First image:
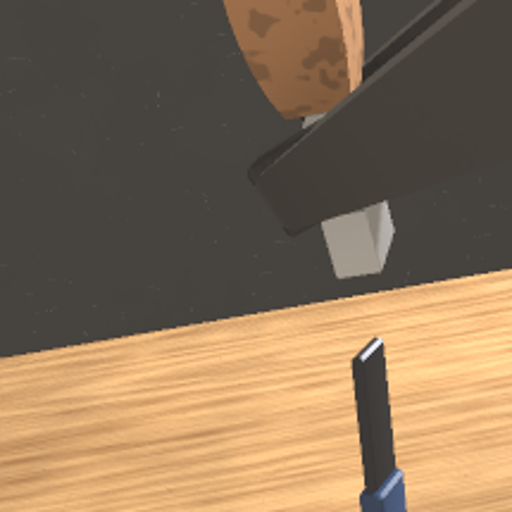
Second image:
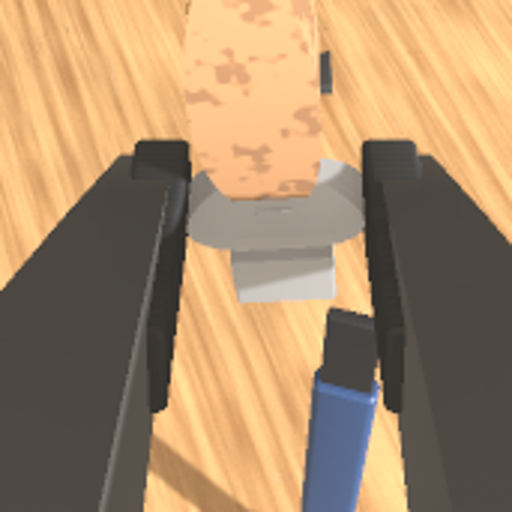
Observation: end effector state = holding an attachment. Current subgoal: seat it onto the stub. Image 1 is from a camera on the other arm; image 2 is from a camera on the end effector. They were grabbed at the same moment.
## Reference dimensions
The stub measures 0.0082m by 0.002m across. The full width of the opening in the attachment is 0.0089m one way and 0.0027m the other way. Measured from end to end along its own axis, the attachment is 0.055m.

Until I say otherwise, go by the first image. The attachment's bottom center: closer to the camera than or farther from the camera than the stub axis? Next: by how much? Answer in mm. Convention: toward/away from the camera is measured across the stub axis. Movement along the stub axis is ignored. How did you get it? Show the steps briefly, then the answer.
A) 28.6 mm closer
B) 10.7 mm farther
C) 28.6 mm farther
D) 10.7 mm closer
The first image: bottom at [366, 255], stub at [367, 347]
The second image: bottom at [287, 280], stub at [355, 317]
Let g be the gap along the axis, d the offset away from the first image's camera, and s the offset to the right in the first image
s ≈ 1.3 mm
In the first image it looks 12.3 mm out along the axis: 0.92 g + 0.4 d = 12.3
In the second image it looks -9.3 mm across the axis (right is positive): 0.92 d + 0.39 s = -9.3
Solving: g = 18.0 mm, d = -10.7 mm
So: D
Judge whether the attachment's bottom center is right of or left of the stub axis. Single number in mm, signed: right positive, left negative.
1.3
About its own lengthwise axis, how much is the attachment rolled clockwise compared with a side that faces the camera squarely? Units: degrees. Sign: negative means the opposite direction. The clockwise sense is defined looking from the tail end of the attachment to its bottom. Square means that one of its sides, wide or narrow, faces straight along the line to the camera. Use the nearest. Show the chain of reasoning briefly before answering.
Across its bottom, its midline runs from [344, 258] to [389, 251]
Square to the camera, that would run from [344, 261] to [389, 249]
So it's rolled about 15° clockwise
So: 15
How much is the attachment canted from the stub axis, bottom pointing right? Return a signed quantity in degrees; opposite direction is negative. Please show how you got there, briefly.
Bottom at [366, 255]
30 mm back along its center line: [307, 44]
If it were straight, that would be at [342, 34]
The difference has a component of 35.2 px left
At about 7.92 px/mm, that's 35.2 / 7.92 = 4.4 mm
Its tail end leans asin(4.4 / 30) = 8° that way, so its bottom points right
So: 8
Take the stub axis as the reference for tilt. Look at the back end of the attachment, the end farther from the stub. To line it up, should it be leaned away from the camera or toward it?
Away
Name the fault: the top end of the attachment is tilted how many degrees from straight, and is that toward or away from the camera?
5 degrees toward the camera
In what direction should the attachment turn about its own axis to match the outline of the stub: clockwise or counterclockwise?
Clockwise
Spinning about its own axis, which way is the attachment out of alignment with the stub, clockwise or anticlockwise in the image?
It's out anticlockwise.
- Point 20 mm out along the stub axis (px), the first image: [353, 218]
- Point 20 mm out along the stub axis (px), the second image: [366, 248]
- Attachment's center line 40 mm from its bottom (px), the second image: [254, 62]
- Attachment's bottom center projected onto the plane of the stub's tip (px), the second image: [284, 341]
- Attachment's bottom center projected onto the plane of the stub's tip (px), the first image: [379, 376]
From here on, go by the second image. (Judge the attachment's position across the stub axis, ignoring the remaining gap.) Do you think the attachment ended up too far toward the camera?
Yes
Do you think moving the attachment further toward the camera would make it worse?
Yes
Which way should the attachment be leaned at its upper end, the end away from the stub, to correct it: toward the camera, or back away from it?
Toward the camera
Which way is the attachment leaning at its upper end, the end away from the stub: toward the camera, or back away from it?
Back away from it
